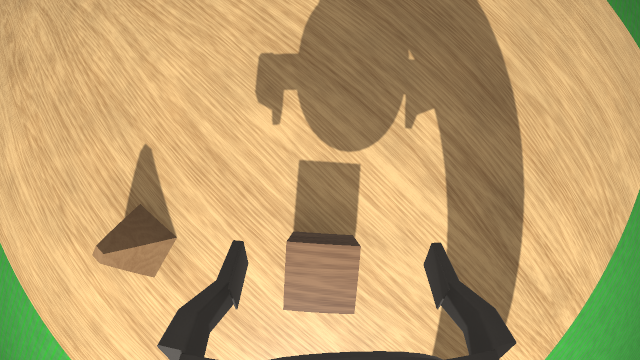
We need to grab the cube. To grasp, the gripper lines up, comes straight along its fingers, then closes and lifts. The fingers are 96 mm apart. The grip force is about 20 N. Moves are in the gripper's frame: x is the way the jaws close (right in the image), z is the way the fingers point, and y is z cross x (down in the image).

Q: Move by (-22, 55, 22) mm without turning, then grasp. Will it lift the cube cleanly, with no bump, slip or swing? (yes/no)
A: yes
